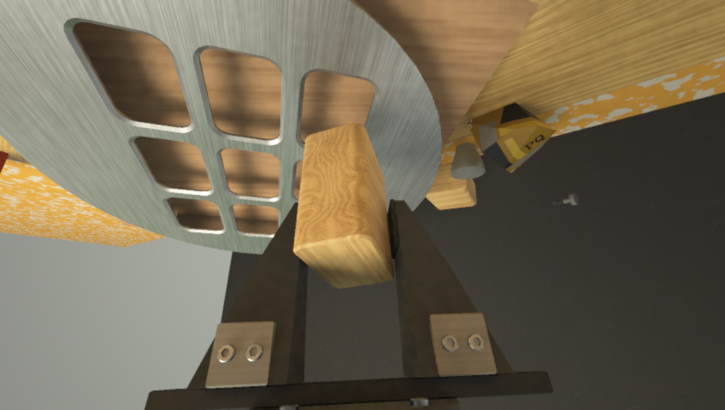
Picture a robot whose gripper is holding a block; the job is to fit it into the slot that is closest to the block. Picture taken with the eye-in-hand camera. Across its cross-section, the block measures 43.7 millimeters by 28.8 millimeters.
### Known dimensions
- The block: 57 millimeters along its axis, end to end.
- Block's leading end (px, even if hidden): [347, 160]
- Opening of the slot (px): [334, 119]
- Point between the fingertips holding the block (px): [350, 207]
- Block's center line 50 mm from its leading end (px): [348, 250]
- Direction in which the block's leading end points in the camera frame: [-0.04, -0.81, 0.58]
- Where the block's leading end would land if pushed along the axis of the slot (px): [347, 131]
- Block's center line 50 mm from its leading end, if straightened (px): [349, 252]
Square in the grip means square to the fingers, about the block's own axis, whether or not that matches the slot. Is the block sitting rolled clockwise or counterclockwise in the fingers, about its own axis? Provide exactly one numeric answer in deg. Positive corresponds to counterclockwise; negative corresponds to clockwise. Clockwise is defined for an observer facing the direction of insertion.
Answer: +18.1
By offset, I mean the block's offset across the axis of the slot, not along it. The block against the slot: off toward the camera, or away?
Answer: away
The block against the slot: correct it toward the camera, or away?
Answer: toward the camera
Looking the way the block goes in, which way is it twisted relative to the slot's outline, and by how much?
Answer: Counterclockwise, 31.1°
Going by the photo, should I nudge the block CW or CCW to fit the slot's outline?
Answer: Nudge it 31.1° CW.
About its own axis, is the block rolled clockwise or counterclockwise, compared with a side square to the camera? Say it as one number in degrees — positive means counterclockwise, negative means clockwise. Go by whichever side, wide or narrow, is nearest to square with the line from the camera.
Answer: +18.7
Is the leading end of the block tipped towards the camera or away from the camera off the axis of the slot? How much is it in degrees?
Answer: Away, 2.6°
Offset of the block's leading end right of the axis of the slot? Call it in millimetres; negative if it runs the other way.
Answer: +6.5
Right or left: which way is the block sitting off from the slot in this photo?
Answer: right
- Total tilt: 2.6°
